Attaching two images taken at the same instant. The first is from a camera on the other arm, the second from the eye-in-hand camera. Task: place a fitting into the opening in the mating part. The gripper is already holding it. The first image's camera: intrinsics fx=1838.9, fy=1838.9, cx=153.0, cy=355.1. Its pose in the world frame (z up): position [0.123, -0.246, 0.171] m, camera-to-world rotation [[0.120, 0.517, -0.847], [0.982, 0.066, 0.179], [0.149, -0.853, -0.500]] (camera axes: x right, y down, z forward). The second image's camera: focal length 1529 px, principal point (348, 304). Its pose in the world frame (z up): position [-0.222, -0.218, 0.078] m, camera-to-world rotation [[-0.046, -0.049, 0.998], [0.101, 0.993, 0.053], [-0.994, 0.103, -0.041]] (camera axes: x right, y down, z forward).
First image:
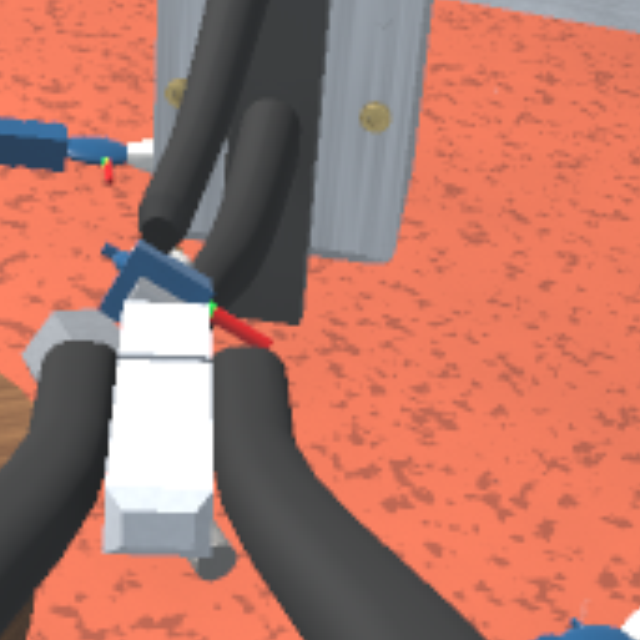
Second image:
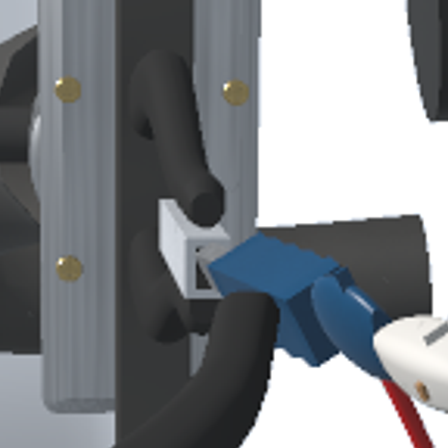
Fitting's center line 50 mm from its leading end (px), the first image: (160, 276)
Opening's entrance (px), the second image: (207, 267)
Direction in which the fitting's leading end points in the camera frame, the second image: [-0.46, -0.19, 0.87]
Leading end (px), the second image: (211, 265)
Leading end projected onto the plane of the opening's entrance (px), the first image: (152, 330)
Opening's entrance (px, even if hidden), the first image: (165, 331)
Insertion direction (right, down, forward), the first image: [-0.02, 0.38, -0.93]

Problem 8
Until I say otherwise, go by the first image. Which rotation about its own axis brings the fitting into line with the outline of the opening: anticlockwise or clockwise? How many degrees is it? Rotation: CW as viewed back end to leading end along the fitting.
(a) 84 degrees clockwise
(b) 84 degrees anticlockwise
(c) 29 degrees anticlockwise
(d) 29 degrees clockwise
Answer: d
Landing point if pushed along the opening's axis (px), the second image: (207, 258)

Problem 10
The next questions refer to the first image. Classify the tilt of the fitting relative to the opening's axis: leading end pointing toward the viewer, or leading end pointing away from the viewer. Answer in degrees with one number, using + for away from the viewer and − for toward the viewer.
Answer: -16

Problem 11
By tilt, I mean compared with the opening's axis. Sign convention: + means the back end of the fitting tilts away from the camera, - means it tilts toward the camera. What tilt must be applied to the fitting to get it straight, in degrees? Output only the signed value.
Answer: -16
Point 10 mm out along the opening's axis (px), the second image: (216, 281)
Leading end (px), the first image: (154, 311)
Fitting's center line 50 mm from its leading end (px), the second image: (407, 349)
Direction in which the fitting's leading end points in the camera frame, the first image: [-0.02, 0.11, -0.99]

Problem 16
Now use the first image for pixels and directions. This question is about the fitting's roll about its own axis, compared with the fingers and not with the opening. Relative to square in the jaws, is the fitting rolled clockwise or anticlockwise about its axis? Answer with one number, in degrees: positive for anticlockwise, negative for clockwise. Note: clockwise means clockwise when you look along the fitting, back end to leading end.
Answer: 29
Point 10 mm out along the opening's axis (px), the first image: (167, 294)

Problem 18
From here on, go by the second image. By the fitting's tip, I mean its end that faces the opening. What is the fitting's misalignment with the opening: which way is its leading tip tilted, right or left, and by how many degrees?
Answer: Left, 16 degrees

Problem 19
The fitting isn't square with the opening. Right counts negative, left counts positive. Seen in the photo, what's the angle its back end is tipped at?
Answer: -16°
